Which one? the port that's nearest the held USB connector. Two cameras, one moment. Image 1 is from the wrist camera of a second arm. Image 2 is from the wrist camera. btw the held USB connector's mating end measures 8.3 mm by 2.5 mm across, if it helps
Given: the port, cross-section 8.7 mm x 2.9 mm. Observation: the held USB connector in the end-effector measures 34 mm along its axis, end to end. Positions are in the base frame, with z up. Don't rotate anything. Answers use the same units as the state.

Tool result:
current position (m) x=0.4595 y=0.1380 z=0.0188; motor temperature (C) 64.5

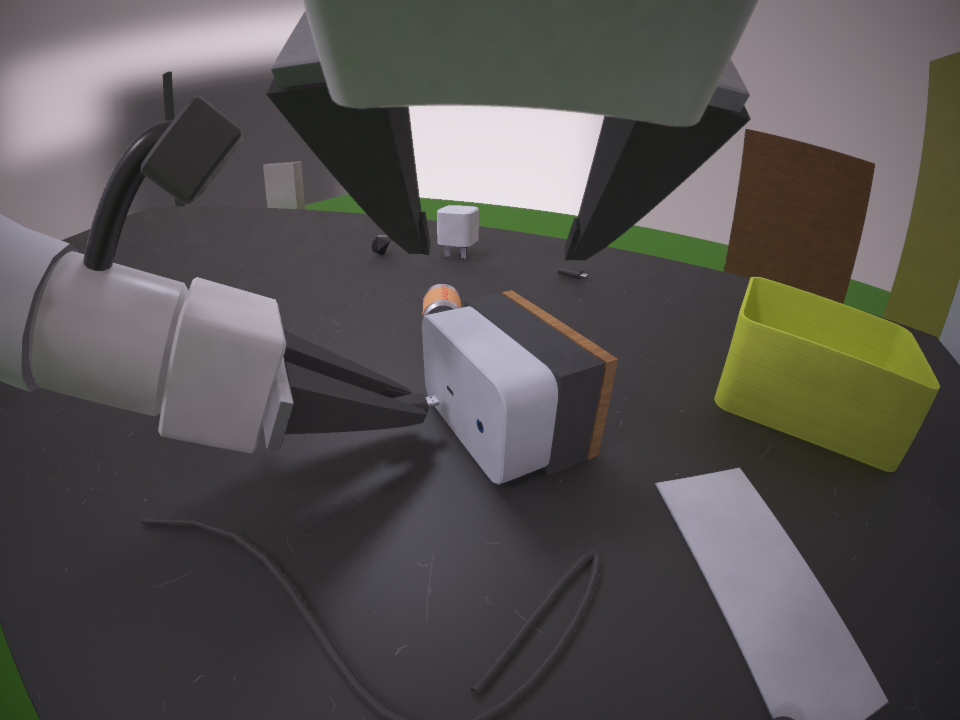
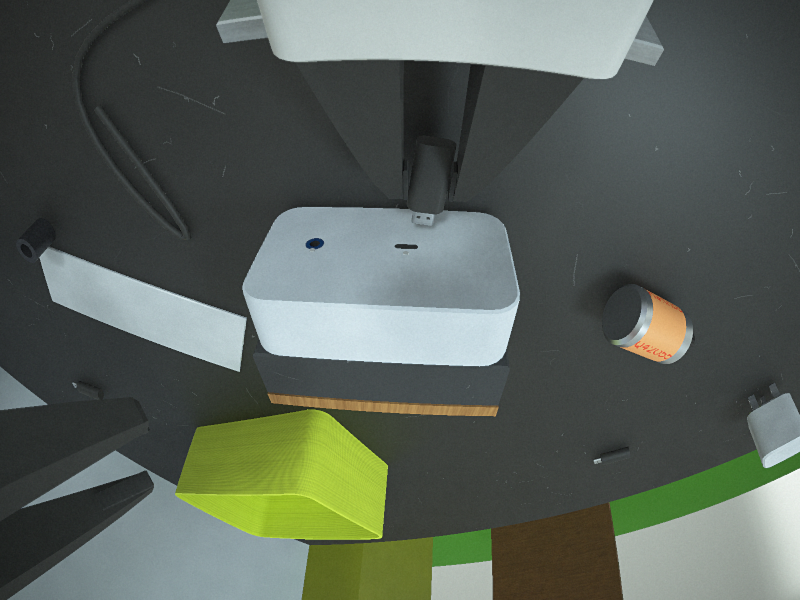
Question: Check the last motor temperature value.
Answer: 64.5 C
